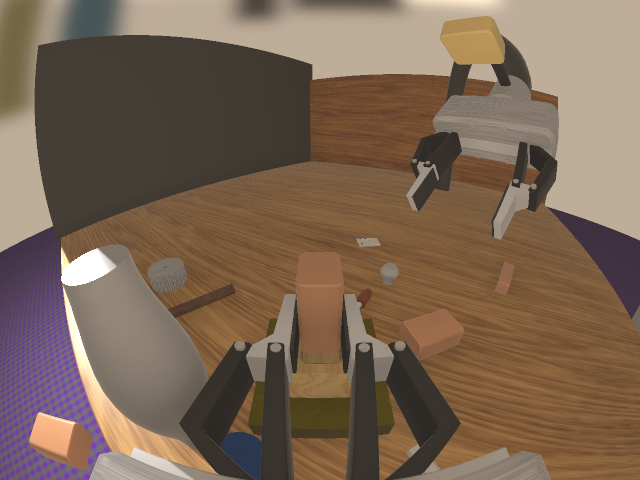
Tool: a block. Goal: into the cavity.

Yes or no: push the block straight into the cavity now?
Yes. It's lined up and straight, so slide it straight in.
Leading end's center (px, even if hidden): (320, 333)
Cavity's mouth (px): (321, 338)
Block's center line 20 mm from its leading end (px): (319, 307)
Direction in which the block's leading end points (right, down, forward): [0.01, 0.91, 0.42]
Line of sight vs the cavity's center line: 42.2°
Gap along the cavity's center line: 4.7 mm
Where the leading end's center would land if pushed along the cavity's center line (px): (320, 338)
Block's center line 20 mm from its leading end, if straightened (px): (320, 308)
